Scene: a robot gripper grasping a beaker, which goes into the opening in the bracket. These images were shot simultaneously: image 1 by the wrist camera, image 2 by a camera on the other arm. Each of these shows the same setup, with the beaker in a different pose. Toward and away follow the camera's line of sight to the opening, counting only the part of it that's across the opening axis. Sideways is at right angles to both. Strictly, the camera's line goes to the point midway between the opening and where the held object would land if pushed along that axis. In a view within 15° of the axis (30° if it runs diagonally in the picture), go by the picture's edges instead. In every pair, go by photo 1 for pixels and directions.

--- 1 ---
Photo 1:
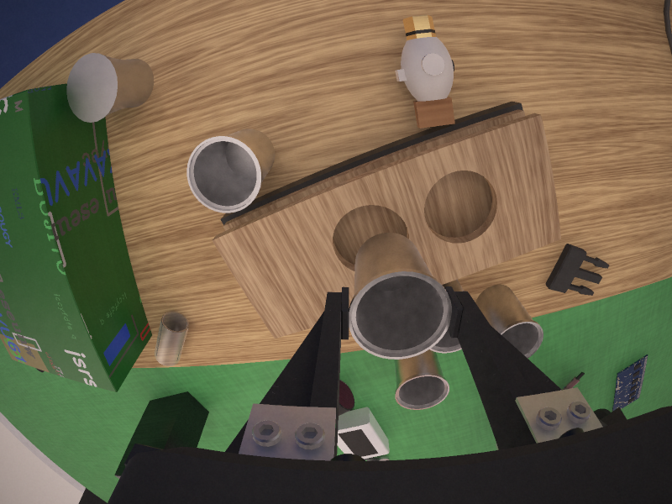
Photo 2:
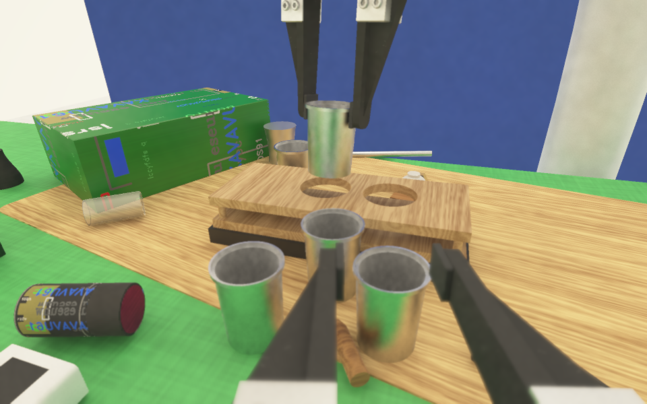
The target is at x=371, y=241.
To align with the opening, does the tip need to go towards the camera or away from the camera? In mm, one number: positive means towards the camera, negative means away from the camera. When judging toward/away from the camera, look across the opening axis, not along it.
4.8
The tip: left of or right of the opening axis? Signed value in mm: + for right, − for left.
5.7
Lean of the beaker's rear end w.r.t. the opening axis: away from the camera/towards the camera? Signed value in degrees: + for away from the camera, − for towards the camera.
-5
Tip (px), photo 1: x=387, y=263

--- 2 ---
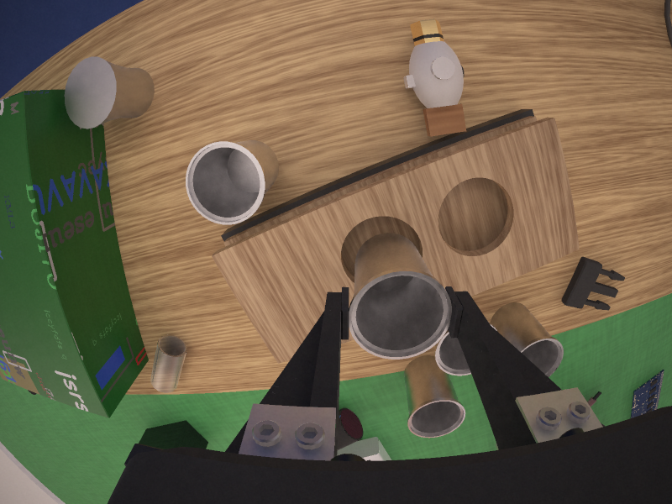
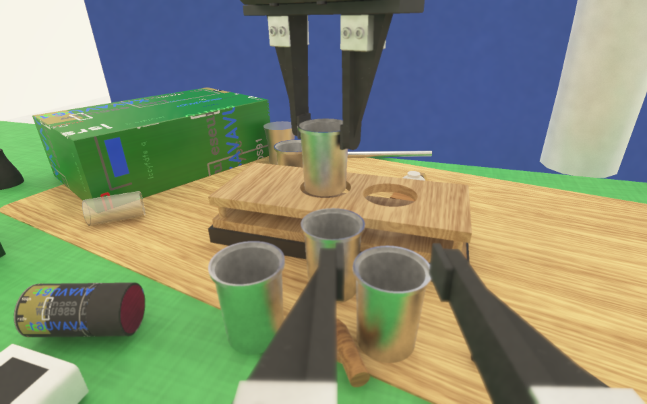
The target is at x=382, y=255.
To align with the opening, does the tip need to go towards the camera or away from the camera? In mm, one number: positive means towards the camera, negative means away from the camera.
3.7
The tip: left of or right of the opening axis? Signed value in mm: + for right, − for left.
1.5
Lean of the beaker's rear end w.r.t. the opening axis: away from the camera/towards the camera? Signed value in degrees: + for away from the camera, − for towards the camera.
0
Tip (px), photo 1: x=387, y=263

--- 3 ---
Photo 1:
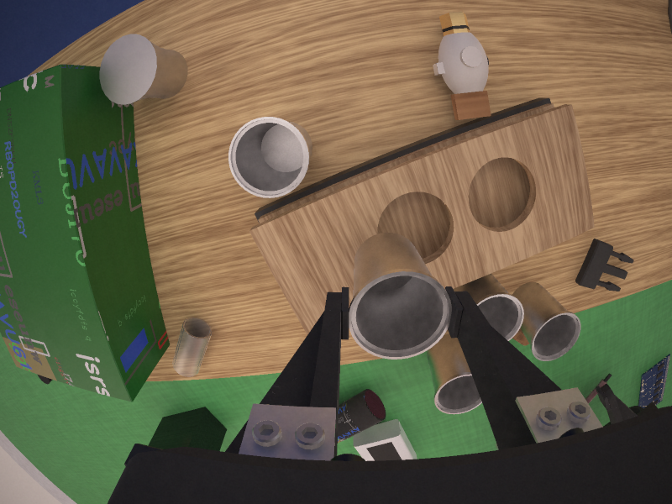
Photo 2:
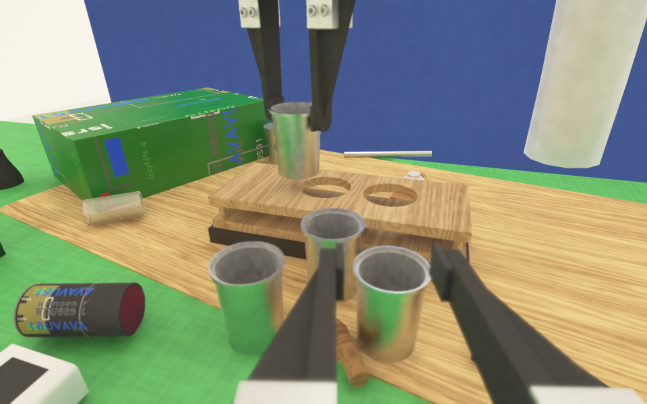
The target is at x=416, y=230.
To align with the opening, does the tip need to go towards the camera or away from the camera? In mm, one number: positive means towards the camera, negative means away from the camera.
4.8
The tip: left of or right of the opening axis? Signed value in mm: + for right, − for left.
-17.7
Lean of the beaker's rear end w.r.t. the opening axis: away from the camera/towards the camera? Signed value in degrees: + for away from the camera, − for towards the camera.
0
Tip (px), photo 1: x=386, y=263

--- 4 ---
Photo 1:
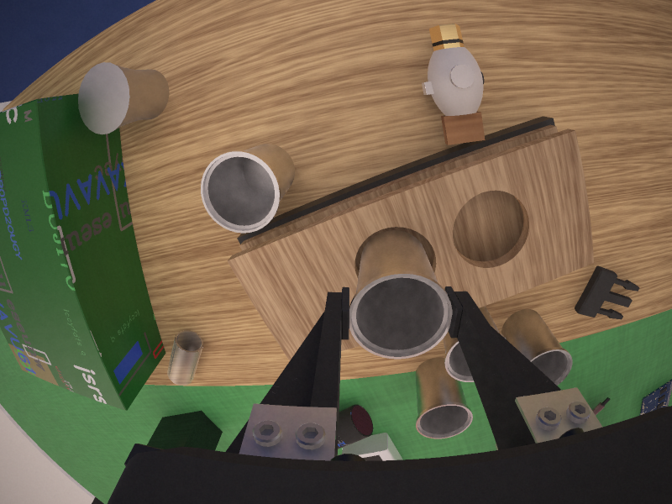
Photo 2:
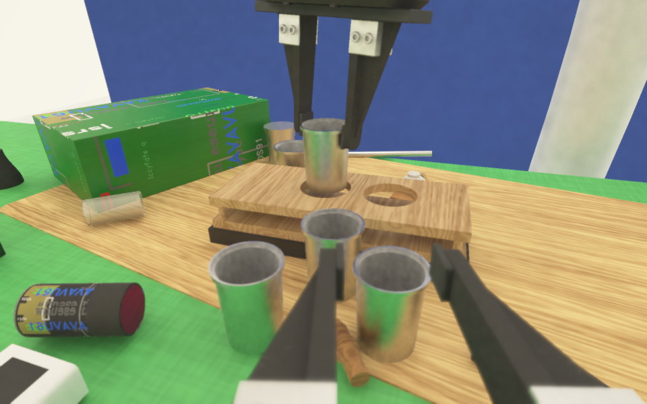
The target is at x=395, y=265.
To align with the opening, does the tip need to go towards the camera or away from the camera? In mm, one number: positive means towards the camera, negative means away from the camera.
-2.4
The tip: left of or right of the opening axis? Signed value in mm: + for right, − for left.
-0.7
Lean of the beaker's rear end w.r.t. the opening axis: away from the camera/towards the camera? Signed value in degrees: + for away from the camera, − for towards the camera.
0
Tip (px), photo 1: x=393, y=260
